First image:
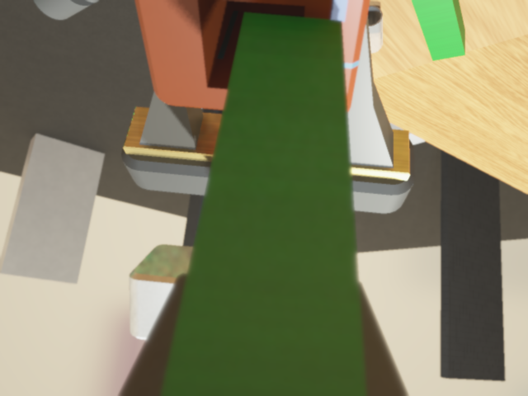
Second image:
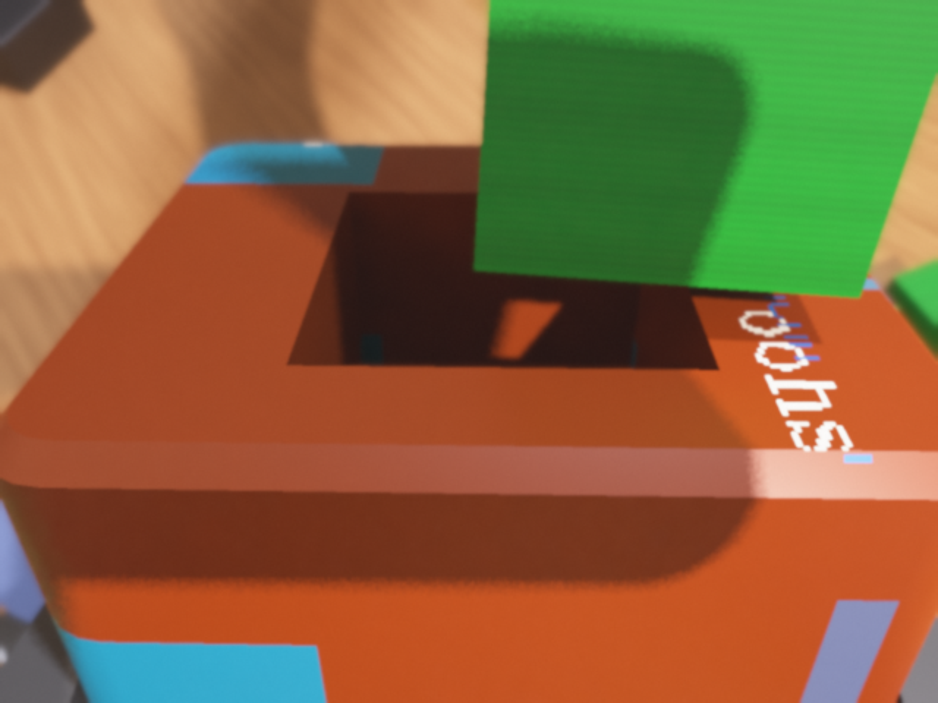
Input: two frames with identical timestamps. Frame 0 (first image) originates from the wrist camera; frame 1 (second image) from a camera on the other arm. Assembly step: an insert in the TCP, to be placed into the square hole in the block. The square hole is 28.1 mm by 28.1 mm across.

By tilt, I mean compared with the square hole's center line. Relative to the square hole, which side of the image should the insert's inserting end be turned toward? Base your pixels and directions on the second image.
Right
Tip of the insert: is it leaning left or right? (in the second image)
Left.
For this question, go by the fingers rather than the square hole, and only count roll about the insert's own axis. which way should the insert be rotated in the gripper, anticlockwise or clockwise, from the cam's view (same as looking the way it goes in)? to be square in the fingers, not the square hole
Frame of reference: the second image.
anticlockwise
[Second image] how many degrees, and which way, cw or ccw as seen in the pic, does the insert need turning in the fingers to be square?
2° ccw
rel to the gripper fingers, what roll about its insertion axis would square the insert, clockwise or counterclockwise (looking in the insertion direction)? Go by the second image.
counterclockwise
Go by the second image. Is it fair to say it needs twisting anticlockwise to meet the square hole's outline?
Yes
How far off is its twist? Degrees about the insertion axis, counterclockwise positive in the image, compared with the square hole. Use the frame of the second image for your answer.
-2
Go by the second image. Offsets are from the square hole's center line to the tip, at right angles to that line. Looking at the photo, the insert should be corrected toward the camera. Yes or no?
Yes
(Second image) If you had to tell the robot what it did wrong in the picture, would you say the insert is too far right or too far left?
I'd say it's too far right.
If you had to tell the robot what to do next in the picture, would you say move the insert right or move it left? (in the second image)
I'd say move it left.
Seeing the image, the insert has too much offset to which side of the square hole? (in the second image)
The right
